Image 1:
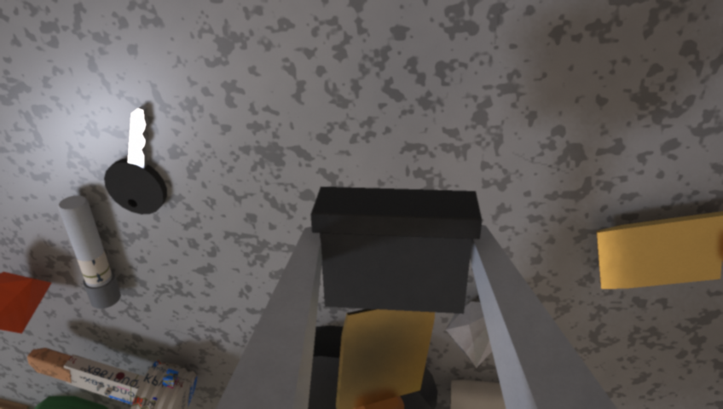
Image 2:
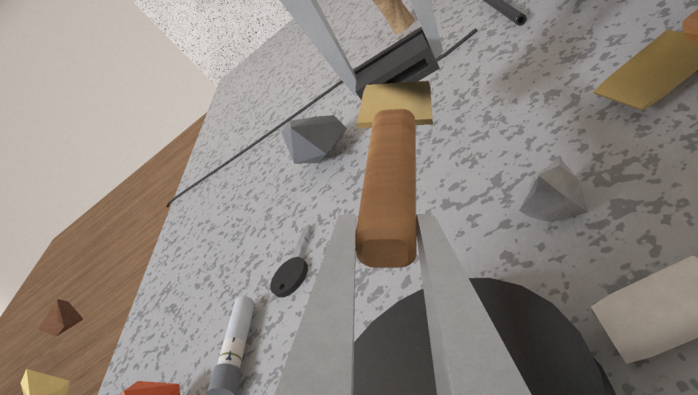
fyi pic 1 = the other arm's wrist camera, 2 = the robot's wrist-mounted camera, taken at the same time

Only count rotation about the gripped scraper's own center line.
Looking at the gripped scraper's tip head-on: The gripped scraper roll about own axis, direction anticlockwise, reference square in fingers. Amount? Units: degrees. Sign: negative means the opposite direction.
-6

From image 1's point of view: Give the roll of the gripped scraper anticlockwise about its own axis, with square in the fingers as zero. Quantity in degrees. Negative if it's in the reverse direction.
-6
